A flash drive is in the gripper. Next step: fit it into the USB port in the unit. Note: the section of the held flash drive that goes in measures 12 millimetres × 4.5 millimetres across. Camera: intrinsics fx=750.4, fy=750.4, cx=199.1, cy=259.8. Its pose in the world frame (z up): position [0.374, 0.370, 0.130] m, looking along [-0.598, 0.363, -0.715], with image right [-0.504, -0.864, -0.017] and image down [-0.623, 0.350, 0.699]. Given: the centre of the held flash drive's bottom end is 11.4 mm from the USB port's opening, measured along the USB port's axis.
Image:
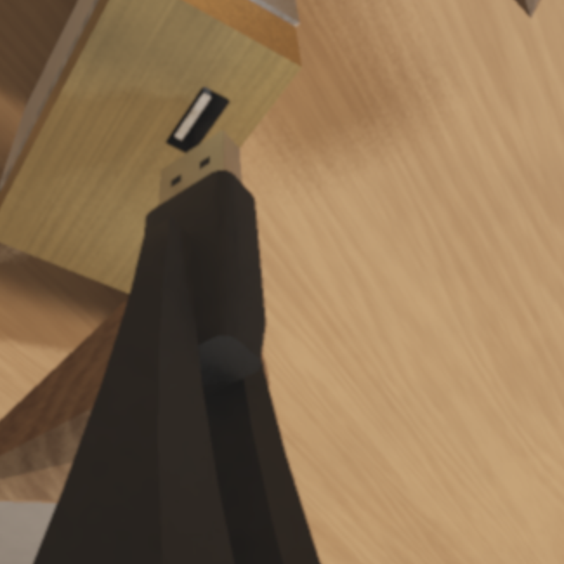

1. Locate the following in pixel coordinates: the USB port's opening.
(197, 122)
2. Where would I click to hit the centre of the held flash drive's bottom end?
(199, 159)
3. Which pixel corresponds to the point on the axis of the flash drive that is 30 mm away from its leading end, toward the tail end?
(199, 301)
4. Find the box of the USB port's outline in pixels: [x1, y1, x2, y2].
[164, 85, 231, 156]
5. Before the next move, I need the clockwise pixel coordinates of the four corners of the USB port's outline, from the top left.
(203, 85), (231, 100), (191, 156), (164, 143)
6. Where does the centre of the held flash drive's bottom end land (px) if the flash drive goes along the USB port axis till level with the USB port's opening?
(200, 117)
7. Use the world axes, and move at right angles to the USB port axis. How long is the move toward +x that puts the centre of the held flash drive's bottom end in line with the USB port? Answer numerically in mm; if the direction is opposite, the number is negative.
-1
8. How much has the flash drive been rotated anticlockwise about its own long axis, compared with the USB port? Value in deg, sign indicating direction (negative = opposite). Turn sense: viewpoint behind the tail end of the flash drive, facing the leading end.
-22.1
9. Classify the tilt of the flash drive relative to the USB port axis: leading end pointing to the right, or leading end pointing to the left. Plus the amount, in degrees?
left, 0.9°
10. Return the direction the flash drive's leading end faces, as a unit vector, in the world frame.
[-0.02, 0.03, -1.00]
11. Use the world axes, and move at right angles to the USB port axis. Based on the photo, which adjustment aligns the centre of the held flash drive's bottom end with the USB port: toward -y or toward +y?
+y
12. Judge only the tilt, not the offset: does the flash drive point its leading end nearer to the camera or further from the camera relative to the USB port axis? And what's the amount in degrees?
further, 2.0°
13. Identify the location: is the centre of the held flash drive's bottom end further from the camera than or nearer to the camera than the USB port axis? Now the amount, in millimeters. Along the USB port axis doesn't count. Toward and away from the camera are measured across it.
nearer, 1 mm
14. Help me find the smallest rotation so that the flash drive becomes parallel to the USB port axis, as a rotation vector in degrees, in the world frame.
[-2, -1, 0]
